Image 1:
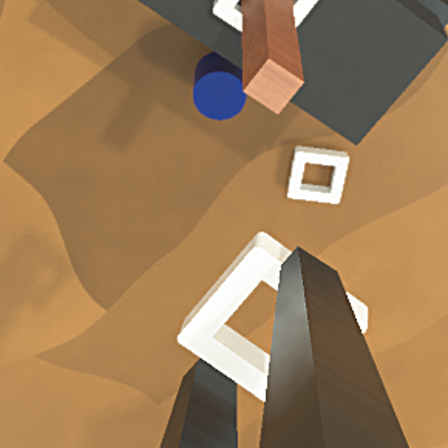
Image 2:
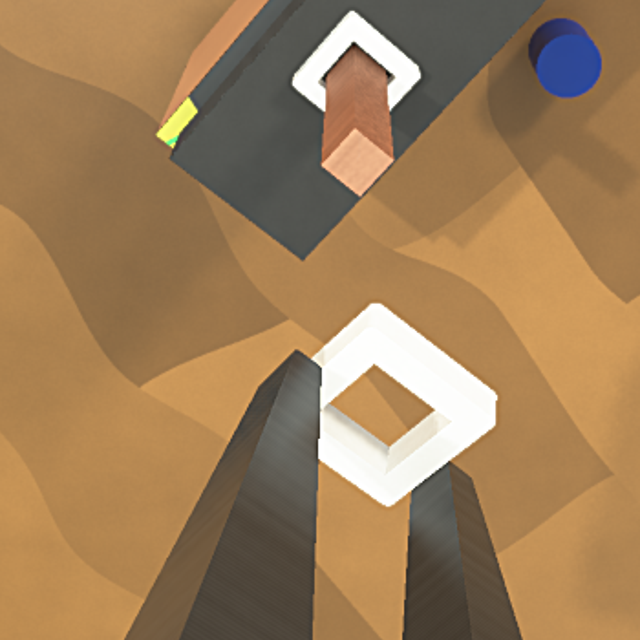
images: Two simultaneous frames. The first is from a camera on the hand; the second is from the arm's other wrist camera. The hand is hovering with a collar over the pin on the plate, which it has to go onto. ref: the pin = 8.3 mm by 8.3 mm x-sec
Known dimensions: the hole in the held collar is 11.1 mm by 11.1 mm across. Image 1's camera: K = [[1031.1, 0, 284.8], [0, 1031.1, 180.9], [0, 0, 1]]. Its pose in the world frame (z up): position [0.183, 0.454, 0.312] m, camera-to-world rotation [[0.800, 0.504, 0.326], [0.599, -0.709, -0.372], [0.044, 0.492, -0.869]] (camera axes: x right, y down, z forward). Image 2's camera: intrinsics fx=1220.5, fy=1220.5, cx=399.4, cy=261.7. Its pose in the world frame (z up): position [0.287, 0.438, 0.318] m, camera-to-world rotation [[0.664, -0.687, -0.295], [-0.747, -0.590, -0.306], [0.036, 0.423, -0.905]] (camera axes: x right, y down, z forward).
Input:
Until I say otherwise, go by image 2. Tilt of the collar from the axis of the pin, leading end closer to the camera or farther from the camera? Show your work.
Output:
If it were straight, the collar would be seen about 31° from end-on
It's seen about 39° from end-on
Its back end leans 39 - 31 = 8° farther from the camera, so its leading end points closer to the camera
So: Closer
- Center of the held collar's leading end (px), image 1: (275, 314)
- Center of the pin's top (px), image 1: (273, 86)
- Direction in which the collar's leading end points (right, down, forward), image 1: [0.10, -0.38, 0.92]
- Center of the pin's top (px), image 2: (357, 162)
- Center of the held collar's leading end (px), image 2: (384, 393)
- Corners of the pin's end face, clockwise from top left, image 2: (354, 128), (393, 160), (360, 196), (321, 165)
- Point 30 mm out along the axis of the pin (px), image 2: (358, 238)
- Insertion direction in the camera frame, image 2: [-0.04, -0.42, 0.91]
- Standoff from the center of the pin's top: 67.5 mm
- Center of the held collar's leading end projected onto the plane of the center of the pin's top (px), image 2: (374, 176)
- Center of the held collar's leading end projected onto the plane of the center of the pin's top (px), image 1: (262, 100)

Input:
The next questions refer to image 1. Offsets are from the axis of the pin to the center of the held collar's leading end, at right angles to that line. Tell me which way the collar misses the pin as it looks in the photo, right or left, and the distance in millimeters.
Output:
Left, 2.3 millimeters
